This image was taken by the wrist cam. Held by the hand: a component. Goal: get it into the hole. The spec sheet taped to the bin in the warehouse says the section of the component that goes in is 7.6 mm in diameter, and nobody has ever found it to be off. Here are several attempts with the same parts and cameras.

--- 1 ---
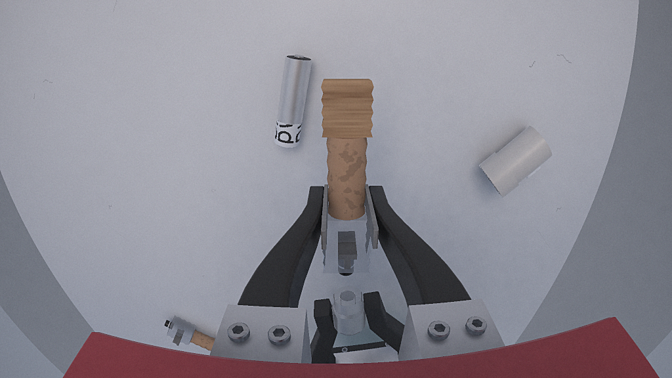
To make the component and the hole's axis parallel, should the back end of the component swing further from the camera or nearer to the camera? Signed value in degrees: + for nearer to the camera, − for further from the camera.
1

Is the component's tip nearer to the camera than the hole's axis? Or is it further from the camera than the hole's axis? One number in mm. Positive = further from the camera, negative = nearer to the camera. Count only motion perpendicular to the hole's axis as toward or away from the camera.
-1.3

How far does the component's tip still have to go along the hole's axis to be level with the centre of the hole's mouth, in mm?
18.1 mm

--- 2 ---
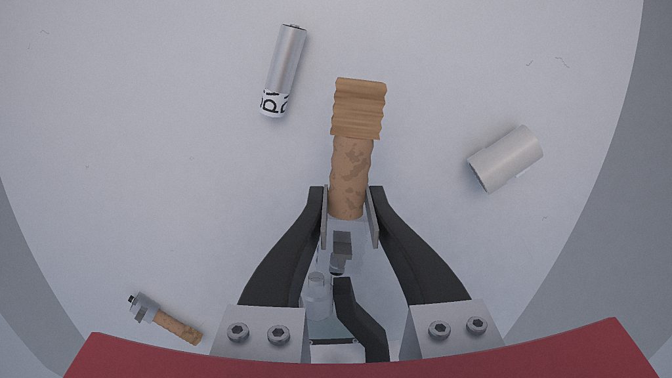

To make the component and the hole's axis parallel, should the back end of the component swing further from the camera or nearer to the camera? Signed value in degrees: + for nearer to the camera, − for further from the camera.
0

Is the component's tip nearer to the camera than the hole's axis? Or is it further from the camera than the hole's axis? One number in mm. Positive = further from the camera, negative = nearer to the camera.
0.9

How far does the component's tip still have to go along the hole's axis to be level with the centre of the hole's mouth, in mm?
3.1 mm

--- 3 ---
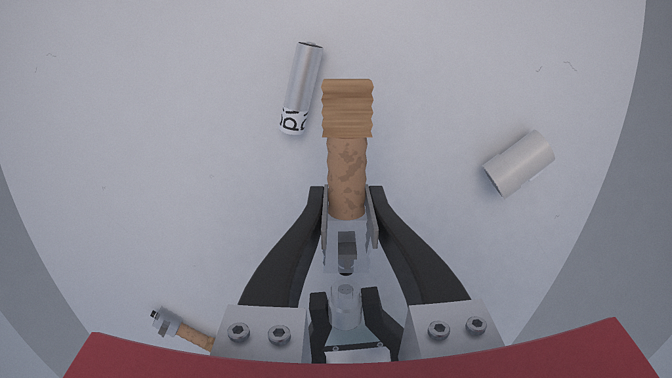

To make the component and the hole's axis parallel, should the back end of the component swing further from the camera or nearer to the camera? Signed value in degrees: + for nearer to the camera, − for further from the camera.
0

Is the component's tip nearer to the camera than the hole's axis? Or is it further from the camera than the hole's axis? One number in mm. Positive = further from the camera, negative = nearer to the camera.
0.0

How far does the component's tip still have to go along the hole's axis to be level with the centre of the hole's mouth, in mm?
11.7 mm

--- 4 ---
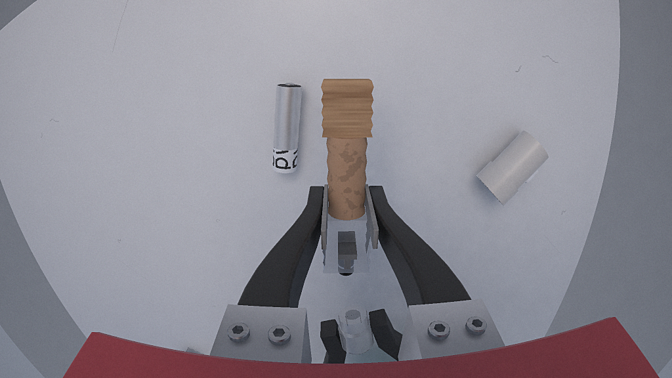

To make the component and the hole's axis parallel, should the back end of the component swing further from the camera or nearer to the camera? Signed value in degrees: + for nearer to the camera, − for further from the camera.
-5

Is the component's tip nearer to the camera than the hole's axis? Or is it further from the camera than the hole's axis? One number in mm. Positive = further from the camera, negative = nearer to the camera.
3.0

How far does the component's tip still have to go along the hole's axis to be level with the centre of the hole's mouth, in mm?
26.2 mm

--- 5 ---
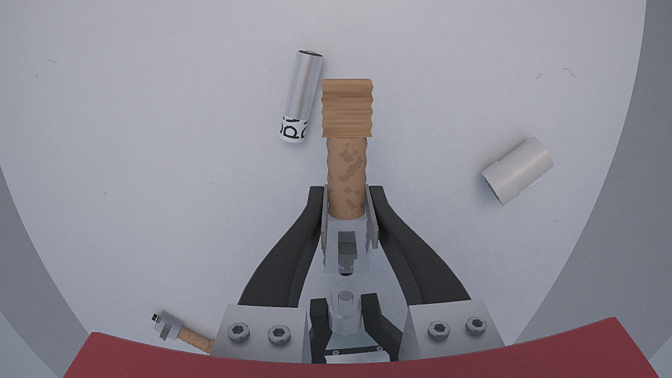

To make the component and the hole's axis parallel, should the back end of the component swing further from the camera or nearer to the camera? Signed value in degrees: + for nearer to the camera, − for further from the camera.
0

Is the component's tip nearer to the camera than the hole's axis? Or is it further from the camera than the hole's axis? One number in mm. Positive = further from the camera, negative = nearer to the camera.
0.0

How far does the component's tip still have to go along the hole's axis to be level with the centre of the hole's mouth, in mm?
16.1 mm

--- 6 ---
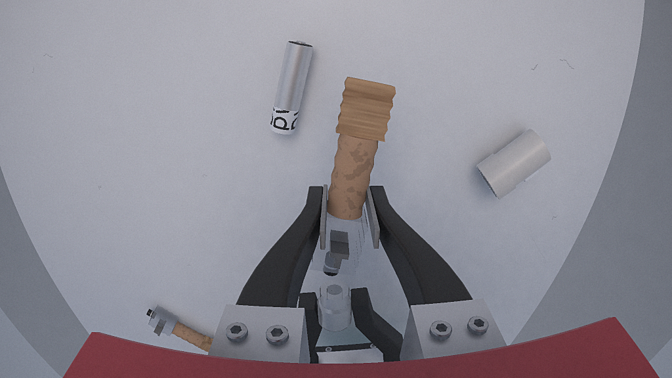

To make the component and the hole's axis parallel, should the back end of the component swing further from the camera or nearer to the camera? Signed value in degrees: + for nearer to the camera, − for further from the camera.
1

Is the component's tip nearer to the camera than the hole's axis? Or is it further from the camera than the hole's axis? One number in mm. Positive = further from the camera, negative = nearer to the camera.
0.1

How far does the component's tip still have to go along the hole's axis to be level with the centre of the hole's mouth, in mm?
11.8 mm

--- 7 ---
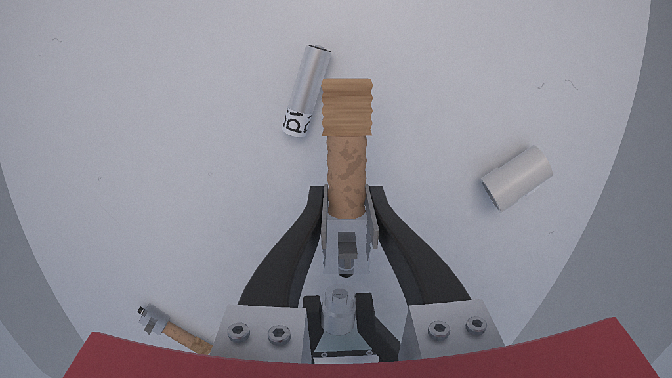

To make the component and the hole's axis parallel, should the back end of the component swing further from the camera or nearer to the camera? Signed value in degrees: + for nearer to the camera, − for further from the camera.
0

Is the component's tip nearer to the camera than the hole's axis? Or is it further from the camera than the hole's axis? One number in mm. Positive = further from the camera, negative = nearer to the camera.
0.2

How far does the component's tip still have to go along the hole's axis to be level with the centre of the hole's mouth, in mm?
13.1 mm

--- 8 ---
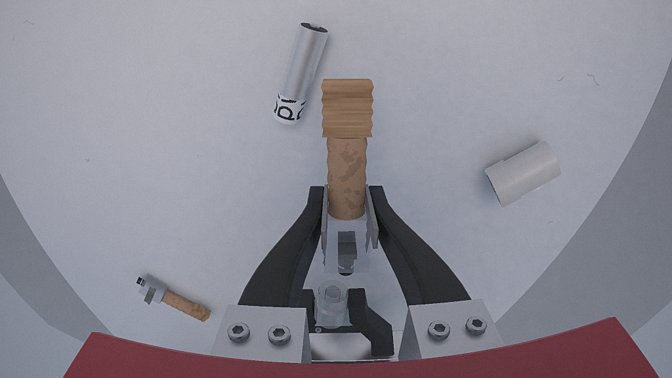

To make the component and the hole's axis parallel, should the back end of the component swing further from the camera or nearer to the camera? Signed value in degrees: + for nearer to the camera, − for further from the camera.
9

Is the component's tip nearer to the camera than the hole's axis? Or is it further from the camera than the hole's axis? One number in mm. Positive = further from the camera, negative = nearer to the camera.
3.7

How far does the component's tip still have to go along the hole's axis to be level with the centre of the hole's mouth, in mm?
12.3 mm
